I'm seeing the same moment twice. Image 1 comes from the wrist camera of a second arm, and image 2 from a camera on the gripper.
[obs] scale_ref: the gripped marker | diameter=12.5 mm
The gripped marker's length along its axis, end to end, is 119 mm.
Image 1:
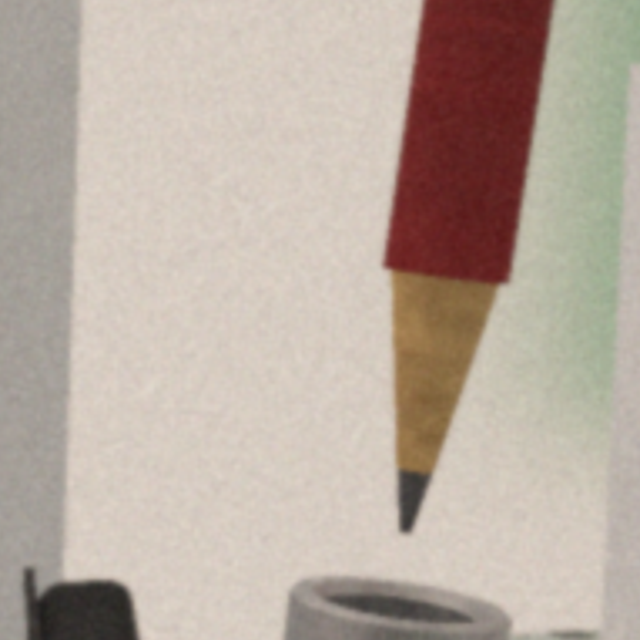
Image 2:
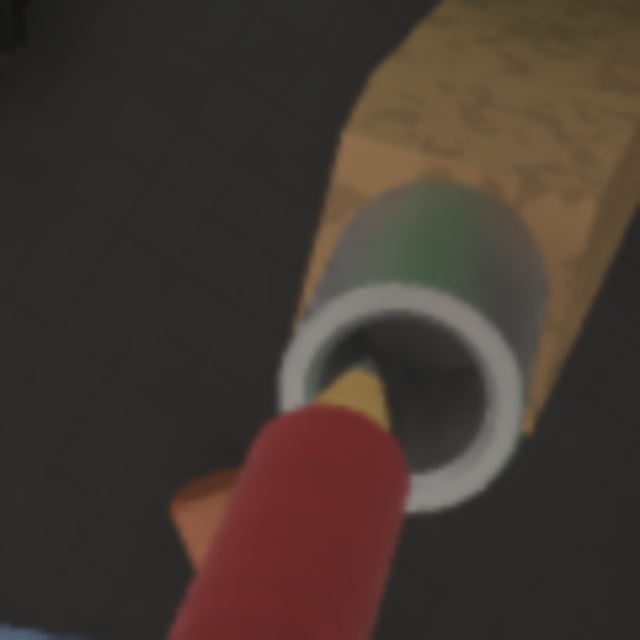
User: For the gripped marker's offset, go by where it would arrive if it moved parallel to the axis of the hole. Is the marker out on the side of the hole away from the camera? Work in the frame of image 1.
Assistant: Yes

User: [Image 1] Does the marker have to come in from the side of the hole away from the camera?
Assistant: Yes

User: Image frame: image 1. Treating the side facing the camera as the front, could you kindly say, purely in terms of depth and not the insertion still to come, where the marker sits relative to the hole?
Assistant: Behind it

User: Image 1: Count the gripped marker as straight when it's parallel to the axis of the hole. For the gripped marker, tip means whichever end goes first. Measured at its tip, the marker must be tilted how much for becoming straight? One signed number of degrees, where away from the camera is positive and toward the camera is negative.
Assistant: +2°
